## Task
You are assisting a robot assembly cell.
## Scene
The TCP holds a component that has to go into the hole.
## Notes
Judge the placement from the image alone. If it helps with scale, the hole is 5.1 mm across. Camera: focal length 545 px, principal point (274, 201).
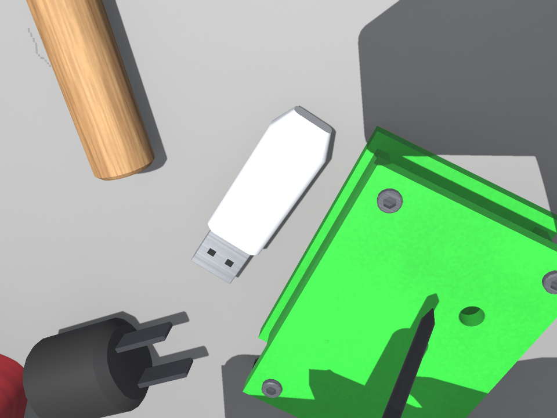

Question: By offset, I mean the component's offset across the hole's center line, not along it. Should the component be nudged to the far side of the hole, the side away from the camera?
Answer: Yes

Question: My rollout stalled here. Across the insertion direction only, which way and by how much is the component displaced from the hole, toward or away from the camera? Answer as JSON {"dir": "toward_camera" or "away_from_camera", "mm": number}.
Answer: {"dir": "toward_camera", "mm": 10.4}

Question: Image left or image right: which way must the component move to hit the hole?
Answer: Image right

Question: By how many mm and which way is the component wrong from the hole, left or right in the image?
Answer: 7.0 mm left

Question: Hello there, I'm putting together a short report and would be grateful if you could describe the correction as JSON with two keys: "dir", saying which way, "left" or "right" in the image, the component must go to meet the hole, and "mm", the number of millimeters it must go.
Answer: {"dir": "right", "mm": 7.0}

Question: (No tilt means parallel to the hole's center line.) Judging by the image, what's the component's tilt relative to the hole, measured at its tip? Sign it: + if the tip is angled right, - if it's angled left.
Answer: 19°
